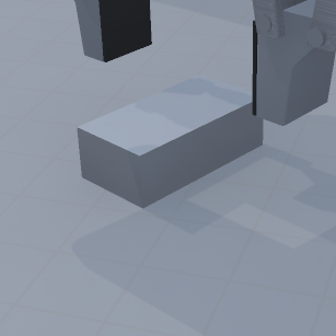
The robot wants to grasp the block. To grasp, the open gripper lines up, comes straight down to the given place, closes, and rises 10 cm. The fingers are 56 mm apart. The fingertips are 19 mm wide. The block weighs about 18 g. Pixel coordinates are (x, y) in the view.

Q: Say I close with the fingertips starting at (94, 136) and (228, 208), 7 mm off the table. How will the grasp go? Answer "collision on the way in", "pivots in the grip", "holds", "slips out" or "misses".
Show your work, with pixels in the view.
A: Way in: clear.
The fingers overlap it by 9 mm from their tips.
Width at the pads: 27 mm
Once gripped, the pads press on it head-on.
Weight: about 18 g
Center of mass: (173, 136), 17 mm horizontally from the middle of where it's gripped
The pads can hold that.
Answer: holds
